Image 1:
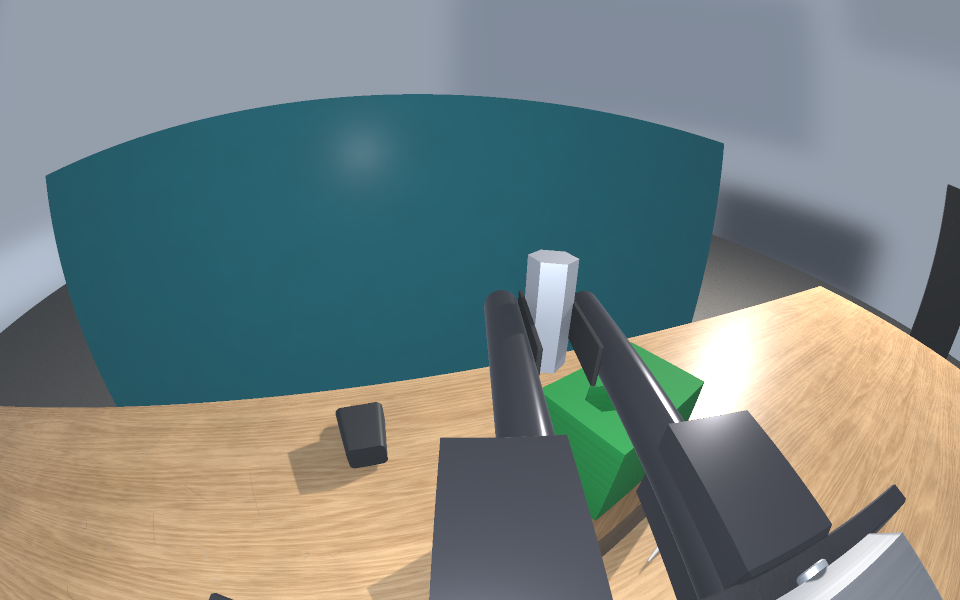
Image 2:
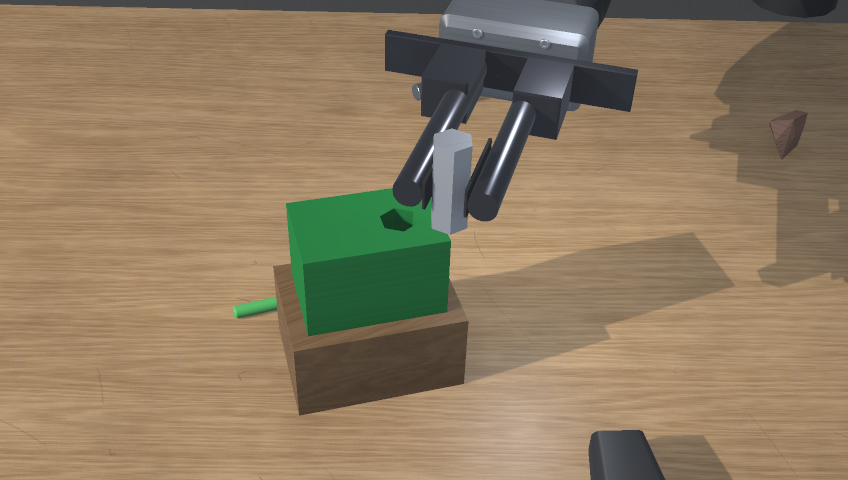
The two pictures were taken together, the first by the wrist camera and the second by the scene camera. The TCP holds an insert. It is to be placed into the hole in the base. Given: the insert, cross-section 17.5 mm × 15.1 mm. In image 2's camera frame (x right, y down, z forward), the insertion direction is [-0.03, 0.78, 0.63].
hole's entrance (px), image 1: x=605, y=398
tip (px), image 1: x=542, y=361
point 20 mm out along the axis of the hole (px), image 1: x=616, y=355
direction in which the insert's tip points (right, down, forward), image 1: [-0.02, 0.91, 0.42]
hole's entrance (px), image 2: x=398, y=219
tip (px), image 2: x=448, y=222
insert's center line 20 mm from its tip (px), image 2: x=450, y=184
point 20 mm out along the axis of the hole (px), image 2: x=399, y=183
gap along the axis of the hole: 1.20 cm
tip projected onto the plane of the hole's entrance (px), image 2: x=447, y=243
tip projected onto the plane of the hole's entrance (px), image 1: x=538, y=385

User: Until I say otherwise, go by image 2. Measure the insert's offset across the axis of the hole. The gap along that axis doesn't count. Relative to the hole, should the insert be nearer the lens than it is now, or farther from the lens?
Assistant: Farther

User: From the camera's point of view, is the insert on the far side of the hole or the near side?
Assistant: The near side

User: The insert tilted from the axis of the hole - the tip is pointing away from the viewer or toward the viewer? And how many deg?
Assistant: 0°

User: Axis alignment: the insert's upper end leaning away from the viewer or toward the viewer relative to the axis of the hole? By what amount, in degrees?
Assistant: 0°

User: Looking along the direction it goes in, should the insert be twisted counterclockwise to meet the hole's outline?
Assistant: Yes.

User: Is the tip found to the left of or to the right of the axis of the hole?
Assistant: right

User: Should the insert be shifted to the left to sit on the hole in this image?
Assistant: Yes

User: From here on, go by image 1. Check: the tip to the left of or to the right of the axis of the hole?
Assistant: left

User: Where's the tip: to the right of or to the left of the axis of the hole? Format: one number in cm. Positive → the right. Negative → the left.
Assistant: -2.75
